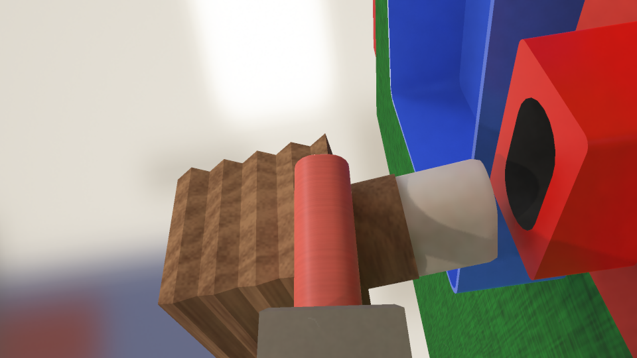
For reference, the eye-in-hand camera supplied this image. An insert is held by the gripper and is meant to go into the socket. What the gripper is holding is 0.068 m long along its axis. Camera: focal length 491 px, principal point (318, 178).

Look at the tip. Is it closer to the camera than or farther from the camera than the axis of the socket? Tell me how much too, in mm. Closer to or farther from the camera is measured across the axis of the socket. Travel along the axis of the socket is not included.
farther, 13.6 mm

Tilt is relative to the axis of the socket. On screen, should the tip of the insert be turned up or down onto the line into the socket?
down

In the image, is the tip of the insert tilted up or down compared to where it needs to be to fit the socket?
up

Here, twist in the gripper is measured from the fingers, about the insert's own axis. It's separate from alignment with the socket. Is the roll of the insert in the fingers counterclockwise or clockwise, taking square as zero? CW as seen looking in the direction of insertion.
counterclockwise

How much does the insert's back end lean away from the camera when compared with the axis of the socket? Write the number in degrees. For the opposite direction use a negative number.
6.5

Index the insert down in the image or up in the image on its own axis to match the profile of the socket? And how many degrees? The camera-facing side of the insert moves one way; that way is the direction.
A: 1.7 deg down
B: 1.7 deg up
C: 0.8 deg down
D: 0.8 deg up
A

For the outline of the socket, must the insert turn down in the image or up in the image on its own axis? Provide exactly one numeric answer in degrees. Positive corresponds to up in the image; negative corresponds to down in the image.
-1.7
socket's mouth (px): (526, 167)
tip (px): (487, 210)
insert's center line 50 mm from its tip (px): (274, 258)
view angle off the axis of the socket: 69.2 deg
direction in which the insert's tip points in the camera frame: [0.96, -0.23, -0.14]
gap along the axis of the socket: 5.0 mm
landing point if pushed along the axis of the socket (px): (510, 207)
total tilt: 7.9 deg
